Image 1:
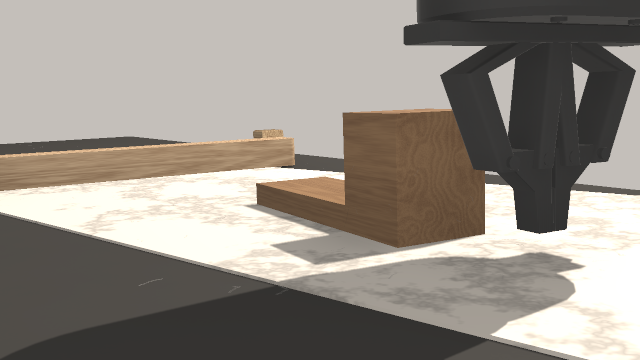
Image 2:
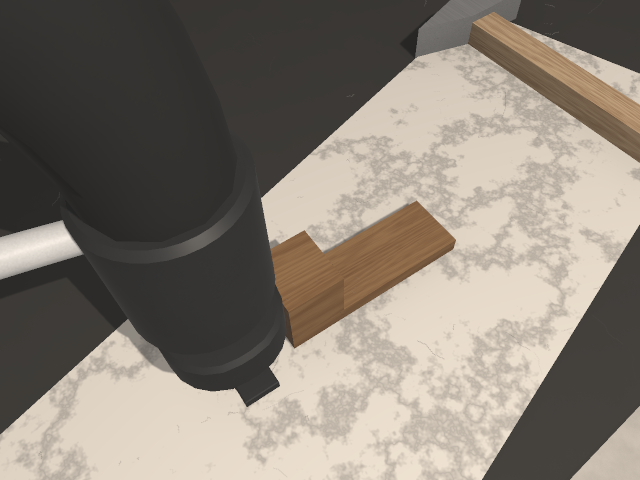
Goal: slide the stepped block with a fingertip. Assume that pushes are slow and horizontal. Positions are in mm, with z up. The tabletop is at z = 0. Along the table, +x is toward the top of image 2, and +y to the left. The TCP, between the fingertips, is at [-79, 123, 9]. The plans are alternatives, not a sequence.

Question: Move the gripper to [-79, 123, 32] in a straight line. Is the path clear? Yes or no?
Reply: Yes

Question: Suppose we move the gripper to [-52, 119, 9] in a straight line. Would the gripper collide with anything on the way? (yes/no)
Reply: no

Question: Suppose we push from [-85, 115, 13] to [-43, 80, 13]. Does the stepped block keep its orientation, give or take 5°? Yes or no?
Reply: Yes

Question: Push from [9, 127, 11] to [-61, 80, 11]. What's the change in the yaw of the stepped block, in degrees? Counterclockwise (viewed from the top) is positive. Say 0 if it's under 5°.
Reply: 54

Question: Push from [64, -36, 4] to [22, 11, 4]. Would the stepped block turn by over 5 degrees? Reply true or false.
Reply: false

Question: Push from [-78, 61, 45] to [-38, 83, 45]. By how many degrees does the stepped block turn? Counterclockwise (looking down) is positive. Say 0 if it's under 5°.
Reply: -19

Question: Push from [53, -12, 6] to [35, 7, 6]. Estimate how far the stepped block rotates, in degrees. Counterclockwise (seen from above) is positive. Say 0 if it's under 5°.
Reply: 0

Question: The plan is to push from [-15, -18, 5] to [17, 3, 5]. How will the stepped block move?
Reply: It slides, and turns counterclockwise by about 20° (seen from above).
